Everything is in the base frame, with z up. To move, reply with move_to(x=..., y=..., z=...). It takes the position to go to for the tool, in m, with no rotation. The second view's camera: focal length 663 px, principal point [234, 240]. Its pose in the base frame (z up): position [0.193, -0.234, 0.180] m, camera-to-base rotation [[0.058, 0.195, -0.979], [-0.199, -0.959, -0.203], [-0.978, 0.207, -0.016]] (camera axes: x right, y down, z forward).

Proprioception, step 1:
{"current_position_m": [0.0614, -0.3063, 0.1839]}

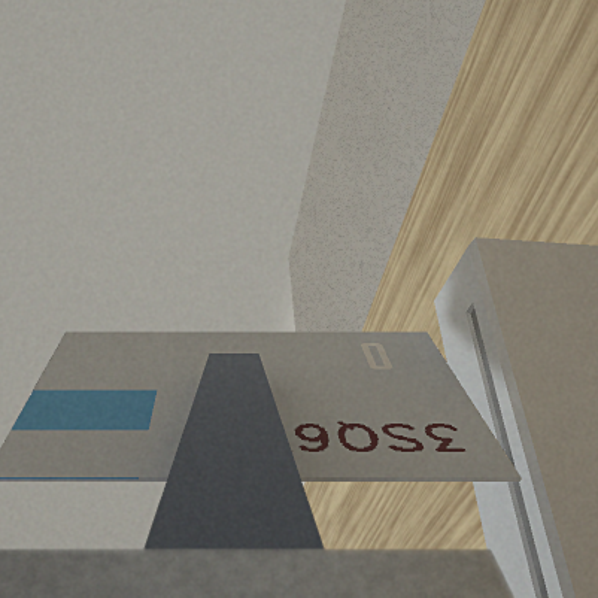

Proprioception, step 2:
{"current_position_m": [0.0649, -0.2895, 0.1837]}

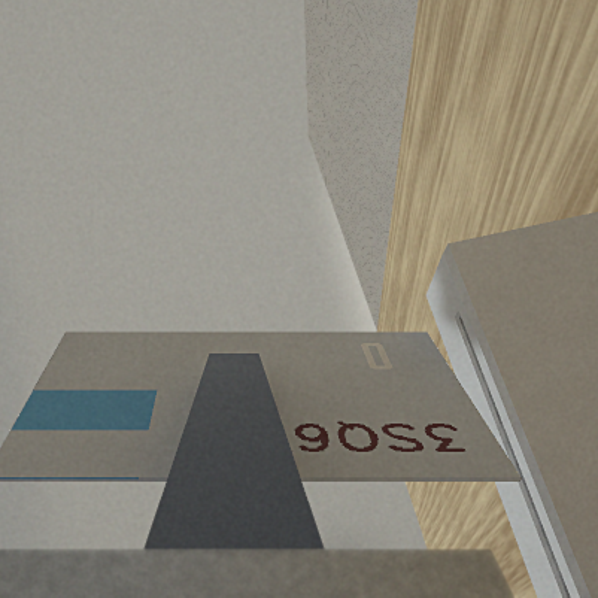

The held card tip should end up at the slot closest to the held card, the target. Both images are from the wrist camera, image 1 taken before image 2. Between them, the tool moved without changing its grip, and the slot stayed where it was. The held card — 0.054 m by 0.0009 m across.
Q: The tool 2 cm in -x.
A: move_to(x=0.0449, y=-0.2895, z=0.1837)
